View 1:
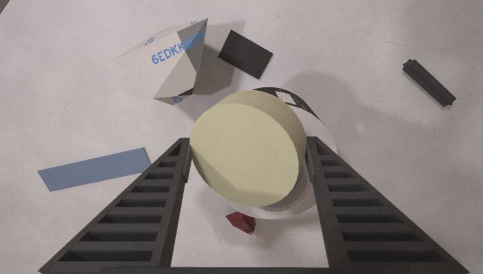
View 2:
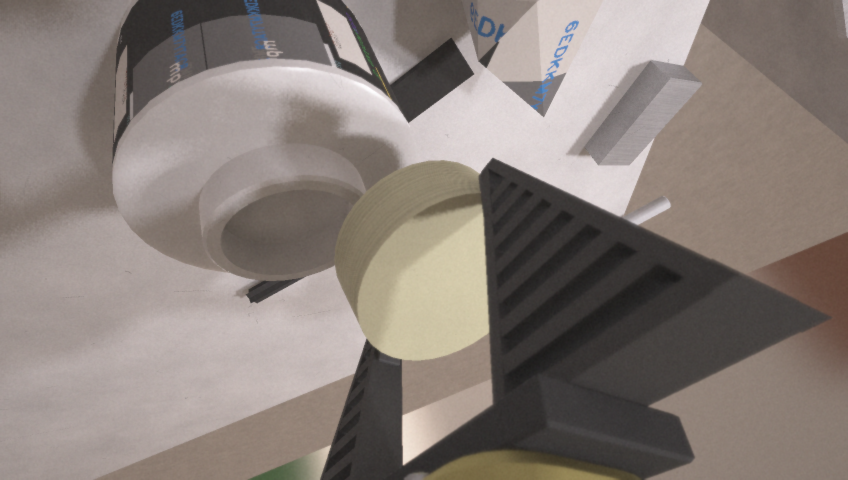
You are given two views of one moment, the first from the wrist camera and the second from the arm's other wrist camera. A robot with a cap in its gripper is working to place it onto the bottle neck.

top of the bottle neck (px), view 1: (275, 181)
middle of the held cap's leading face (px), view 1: (254, 139)
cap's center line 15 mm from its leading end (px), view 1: (243, 154)
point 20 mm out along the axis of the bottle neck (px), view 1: (279, 202)
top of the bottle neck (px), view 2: (294, 236)
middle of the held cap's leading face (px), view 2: (422, 244)
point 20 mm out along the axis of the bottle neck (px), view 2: (309, 299)
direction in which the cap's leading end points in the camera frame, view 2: [-0.42, -0.51, 0.75]
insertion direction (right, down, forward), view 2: [-0.33, -0.79, 0.52]
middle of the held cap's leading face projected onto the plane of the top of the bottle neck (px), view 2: (409, 214)
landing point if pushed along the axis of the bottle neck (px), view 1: (254, 131)
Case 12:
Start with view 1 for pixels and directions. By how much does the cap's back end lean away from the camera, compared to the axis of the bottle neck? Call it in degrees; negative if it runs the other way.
+1.2
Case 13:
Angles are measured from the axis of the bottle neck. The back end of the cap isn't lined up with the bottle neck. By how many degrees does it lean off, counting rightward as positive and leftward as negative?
-21.2°
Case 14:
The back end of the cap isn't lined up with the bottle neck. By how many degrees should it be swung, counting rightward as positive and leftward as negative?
+21.2°
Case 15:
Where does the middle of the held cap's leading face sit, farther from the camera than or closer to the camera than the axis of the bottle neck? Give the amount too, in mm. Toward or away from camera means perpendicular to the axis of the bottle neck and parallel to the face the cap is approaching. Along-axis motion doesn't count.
closer, 32 mm
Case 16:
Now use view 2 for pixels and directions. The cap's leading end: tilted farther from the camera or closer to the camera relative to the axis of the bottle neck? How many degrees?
farther, 19.8°
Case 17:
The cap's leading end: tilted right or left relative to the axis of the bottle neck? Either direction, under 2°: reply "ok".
left
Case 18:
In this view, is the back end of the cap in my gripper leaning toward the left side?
No
